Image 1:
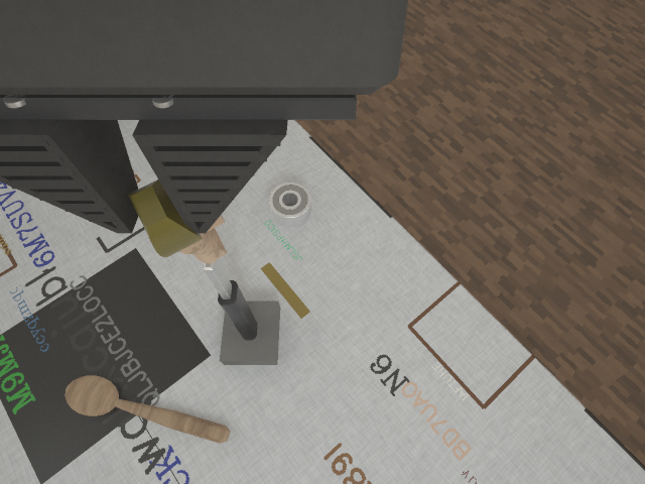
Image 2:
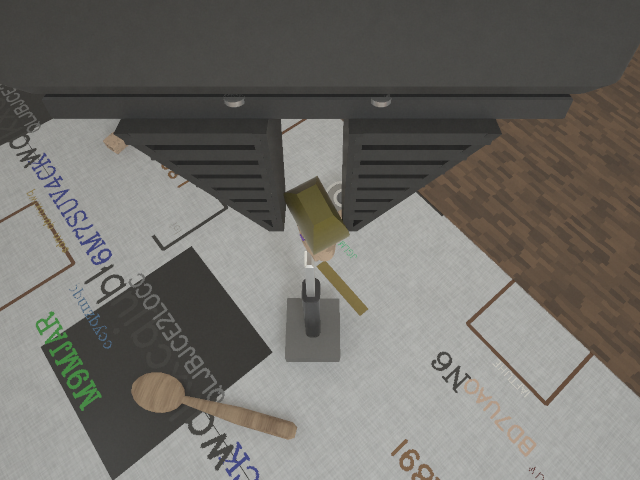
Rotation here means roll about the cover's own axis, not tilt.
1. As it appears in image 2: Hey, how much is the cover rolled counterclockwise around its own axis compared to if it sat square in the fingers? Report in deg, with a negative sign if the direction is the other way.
28
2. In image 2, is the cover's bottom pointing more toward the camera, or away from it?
away
